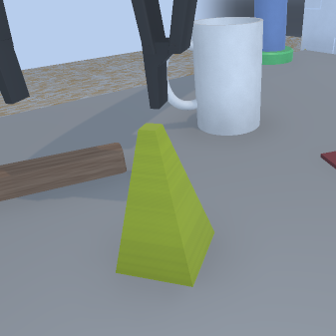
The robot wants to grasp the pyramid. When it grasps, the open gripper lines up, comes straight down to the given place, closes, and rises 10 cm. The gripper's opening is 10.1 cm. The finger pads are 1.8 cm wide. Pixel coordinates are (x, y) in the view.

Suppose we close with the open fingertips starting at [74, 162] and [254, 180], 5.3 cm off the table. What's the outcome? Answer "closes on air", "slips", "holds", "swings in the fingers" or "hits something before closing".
holds
